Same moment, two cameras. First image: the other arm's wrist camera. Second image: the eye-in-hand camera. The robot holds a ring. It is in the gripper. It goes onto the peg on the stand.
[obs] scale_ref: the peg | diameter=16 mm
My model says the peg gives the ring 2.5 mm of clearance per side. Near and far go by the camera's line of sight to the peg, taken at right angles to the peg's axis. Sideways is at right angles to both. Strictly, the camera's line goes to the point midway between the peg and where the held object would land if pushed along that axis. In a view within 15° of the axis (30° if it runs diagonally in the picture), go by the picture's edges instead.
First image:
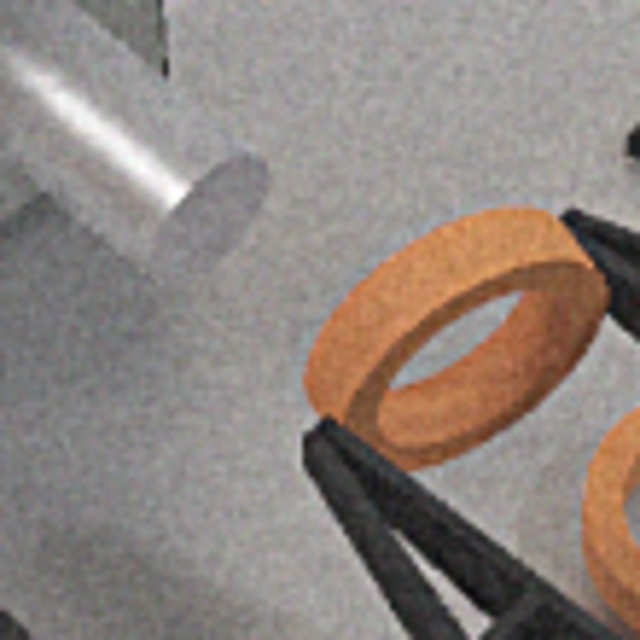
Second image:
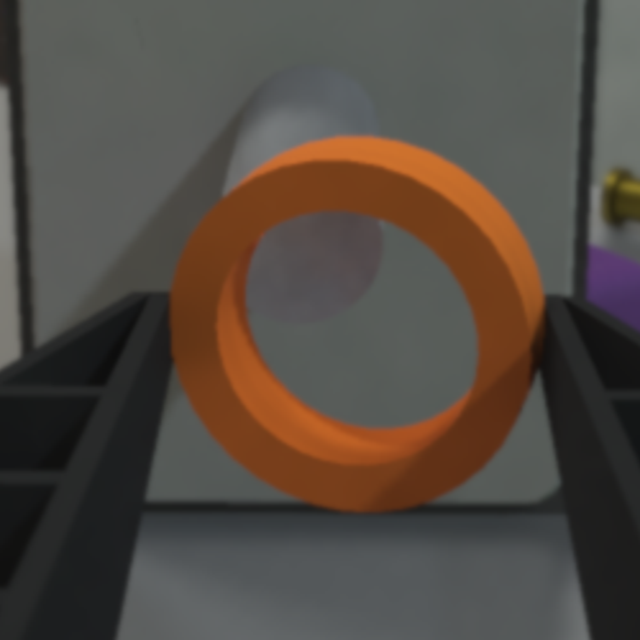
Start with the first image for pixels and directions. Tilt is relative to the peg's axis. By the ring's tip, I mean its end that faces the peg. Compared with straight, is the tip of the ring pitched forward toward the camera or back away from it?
The tip is pitched back away from the camera.
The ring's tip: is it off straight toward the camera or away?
Away, by 6°.
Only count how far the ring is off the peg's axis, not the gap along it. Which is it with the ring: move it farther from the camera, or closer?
Move it closer to the camera, 1 mm.
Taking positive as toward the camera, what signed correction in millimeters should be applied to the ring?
+1 mm
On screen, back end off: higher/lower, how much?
Lower, 14°
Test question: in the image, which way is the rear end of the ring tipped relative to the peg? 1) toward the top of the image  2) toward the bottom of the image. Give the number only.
2
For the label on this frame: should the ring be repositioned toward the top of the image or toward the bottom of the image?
Bottom
